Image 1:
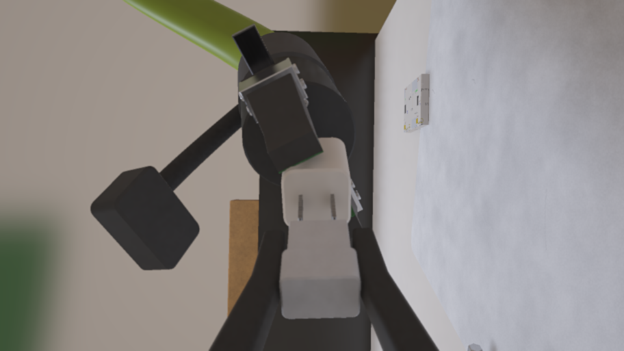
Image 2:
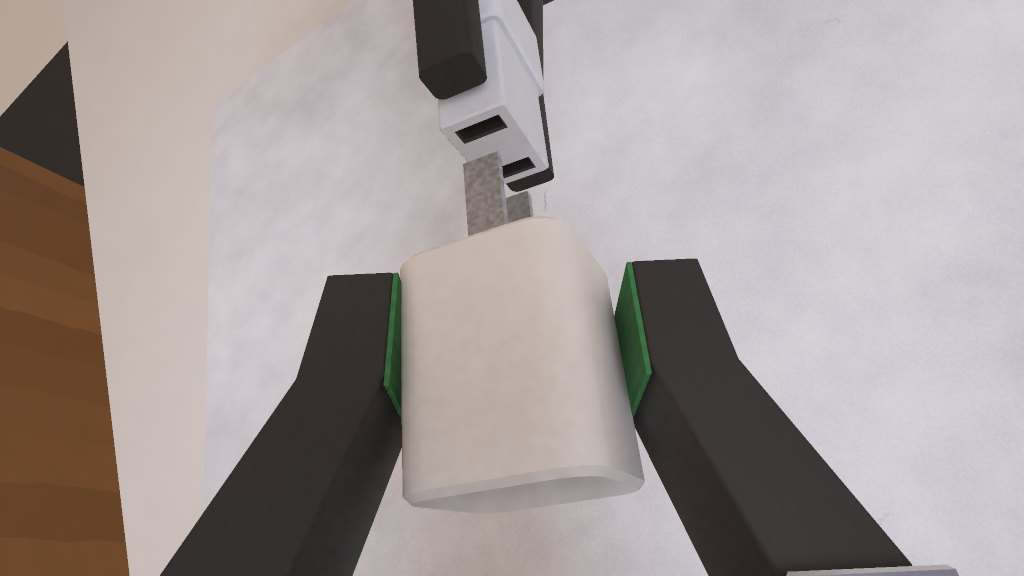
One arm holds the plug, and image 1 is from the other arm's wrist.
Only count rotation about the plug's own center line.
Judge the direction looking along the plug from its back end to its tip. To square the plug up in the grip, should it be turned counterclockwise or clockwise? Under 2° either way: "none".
Clockwise
